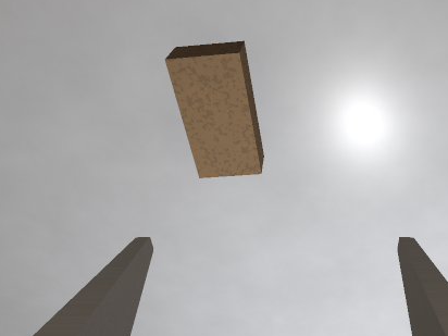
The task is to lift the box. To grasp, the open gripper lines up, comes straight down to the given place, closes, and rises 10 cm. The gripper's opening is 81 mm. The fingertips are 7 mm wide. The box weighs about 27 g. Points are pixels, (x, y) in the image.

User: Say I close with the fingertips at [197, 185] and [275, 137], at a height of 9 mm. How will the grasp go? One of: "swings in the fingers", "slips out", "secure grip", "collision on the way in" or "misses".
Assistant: slips out
